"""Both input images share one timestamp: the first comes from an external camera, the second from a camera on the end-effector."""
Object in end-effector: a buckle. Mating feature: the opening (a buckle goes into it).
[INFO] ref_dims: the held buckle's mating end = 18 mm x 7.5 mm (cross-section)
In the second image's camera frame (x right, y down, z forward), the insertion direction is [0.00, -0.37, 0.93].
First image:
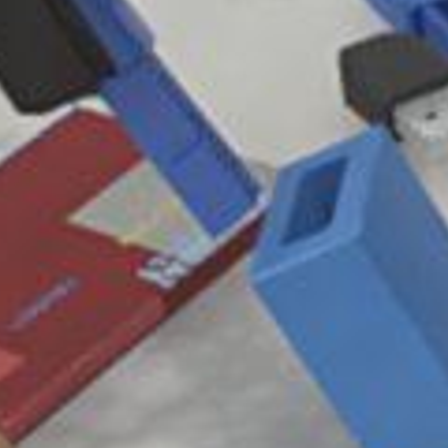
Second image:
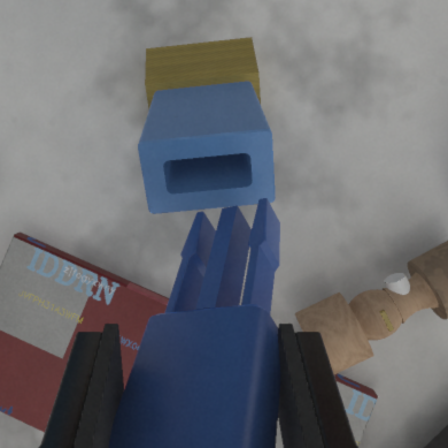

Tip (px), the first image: (238, 214)
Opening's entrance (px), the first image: (315, 200)
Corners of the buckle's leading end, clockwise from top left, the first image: (220, 222), (262, 188), (257, 206), (213, 241)
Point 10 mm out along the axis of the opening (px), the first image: (278, 143)
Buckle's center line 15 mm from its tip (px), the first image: (169, 127)
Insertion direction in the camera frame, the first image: [0.51, 0.82, 0.28]
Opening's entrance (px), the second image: (208, 173)
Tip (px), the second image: (237, 218)
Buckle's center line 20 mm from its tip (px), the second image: (219, 301)
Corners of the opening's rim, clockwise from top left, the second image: (162, 161), (250, 152), (252, 186), (167, 194)
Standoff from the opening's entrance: 5.2 mm
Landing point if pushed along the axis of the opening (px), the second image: (235, 205)
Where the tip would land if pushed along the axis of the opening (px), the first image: (258, 244)
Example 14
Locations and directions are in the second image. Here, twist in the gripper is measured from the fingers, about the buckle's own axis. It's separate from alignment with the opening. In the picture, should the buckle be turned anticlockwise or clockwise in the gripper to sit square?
clockwise
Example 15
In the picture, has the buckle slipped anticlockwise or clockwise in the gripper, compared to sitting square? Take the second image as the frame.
anticlockwise
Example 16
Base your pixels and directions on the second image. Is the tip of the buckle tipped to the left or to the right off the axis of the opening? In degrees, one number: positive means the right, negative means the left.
14
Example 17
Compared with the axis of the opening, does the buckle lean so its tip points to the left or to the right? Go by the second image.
Right
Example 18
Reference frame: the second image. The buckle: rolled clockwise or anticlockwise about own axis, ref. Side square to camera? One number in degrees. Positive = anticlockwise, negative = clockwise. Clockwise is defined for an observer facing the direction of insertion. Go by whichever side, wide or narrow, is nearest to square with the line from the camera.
33
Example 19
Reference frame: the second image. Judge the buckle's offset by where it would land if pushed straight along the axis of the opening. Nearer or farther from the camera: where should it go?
nearer
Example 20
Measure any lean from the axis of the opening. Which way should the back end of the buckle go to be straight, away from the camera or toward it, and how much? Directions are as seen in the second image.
Toward the camera, 12 degrees.
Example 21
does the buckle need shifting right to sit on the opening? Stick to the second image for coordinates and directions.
no
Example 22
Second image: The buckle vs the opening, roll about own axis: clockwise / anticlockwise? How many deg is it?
20° anticlockwise
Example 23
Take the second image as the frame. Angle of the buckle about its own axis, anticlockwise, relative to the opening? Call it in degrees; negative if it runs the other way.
20
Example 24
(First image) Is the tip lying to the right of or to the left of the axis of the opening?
Left
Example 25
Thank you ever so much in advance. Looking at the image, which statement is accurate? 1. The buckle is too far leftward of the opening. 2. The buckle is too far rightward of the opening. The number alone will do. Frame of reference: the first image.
1
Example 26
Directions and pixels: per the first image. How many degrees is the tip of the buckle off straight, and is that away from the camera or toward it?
18°, toward the camera
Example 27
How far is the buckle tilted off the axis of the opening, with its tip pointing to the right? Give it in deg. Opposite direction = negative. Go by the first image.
5
